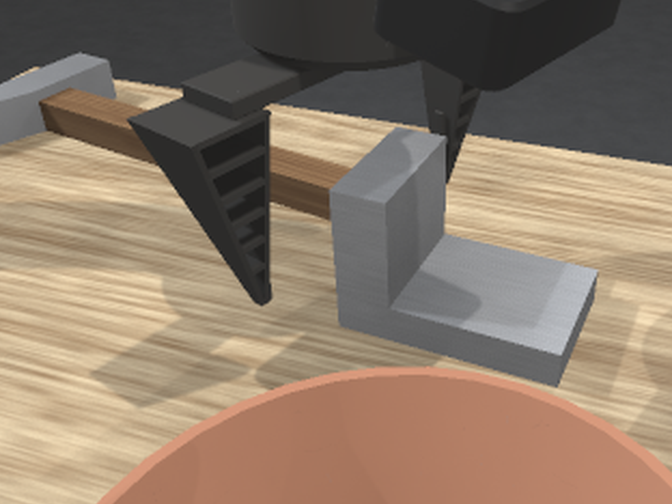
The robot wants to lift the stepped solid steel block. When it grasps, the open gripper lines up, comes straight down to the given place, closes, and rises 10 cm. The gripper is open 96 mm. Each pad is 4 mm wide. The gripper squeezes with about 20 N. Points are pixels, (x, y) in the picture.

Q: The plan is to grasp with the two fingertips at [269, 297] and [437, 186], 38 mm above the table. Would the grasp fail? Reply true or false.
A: true
